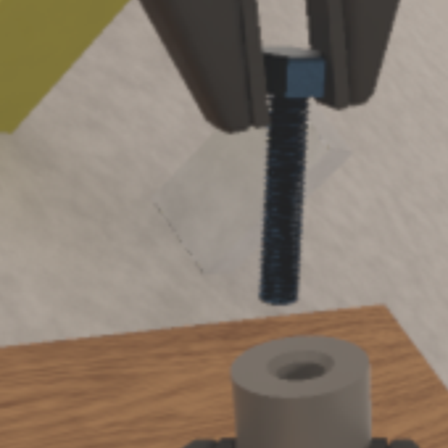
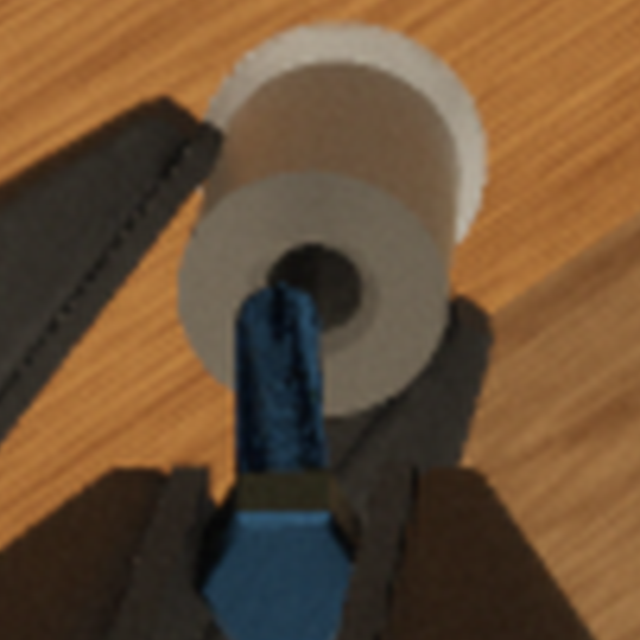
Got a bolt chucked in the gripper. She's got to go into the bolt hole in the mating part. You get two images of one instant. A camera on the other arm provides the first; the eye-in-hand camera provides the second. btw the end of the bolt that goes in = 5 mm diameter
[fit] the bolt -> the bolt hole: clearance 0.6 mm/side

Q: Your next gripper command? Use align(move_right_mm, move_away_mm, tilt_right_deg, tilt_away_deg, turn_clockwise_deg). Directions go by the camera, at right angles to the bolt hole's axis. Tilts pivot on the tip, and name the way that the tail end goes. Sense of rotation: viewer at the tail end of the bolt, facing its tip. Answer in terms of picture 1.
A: align(2.2, -1.5, -6, -3, 0)
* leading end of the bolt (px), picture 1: (278, 299)
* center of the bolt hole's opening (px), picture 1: (300, 365)
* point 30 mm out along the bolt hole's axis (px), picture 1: (287, 126)
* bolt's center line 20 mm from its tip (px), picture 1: (286, 137)
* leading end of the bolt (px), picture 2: (276, 320)
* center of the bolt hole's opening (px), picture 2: (312, 296)
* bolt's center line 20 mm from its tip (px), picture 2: (281, 487)
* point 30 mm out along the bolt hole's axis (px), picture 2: (257, 546)
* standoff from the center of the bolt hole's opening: 8.2 mm
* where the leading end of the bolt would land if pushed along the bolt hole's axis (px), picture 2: (291, 261)
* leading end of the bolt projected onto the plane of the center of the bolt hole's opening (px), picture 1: (282, 360)
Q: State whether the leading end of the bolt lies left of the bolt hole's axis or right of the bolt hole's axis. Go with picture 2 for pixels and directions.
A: left
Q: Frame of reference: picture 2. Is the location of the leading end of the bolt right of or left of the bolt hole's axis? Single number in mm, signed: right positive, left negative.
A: -1.8
